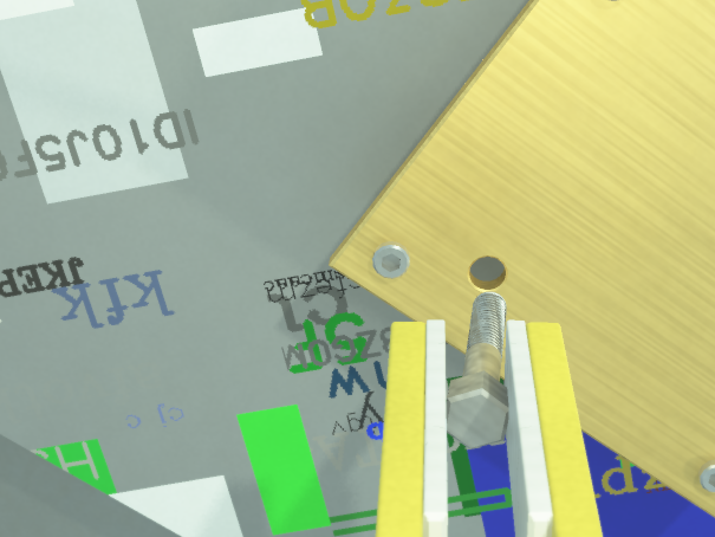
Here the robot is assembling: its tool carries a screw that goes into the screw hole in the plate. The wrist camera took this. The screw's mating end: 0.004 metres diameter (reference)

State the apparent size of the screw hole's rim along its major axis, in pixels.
37 px

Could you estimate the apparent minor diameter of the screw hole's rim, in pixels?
33 px

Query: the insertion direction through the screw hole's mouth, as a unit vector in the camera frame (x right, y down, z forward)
[-0.02, -0.39, 0.92]

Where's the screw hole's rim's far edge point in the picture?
(489, 290)

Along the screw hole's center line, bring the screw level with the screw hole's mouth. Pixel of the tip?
(487, 274)

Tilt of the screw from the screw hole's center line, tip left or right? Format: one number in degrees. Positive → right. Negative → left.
6

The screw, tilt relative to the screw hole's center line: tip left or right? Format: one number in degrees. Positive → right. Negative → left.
6

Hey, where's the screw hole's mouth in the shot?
(487, 274)

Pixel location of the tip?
(489, 305)

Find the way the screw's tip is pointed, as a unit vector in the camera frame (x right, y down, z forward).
[0.08, -0.40, 0.91]

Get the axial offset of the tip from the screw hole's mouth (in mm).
8.5 mm

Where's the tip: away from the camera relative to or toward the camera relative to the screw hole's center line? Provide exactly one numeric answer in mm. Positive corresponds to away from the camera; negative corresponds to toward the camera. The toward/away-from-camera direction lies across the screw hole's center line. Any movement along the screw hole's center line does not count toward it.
0.0

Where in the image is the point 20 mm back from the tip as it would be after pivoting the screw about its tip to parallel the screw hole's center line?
(498, 396)
